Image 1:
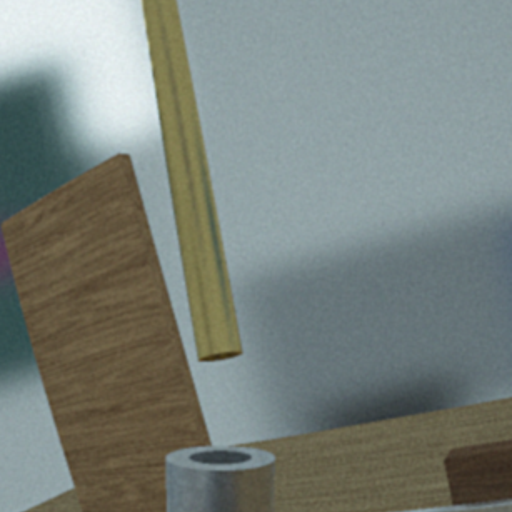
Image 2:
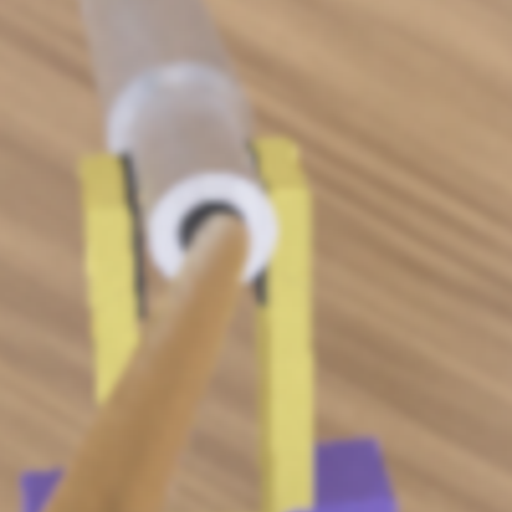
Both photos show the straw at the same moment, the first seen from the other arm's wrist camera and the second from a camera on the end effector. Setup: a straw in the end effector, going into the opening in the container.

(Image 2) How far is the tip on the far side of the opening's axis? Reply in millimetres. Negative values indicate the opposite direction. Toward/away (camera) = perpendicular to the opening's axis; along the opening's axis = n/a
-3

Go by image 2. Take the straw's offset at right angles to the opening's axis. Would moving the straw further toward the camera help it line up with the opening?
No

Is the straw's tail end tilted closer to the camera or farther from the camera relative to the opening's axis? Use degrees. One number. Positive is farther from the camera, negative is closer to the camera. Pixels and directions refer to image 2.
-15

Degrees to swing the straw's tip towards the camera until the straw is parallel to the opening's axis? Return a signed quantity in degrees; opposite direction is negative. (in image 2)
+15

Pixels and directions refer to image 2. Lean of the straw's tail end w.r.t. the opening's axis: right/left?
left
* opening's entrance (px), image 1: [220, 457]
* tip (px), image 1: [220, 356]
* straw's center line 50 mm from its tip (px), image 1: [165, 39]
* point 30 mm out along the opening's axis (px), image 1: [220, 208]
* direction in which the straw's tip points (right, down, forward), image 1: [0.17, 0.97, -0.15]
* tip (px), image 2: [224, 243]
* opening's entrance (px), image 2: [213, 233]
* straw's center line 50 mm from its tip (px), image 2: [179, 348]
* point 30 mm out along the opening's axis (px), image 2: [250, 351]
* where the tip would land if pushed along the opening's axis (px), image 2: [211, 201]
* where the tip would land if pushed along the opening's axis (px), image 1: [220, 451]

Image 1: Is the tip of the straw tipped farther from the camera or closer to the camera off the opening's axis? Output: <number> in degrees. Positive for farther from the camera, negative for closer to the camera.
-13

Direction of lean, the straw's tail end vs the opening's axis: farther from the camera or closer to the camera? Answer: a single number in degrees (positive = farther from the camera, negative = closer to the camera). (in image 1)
+13
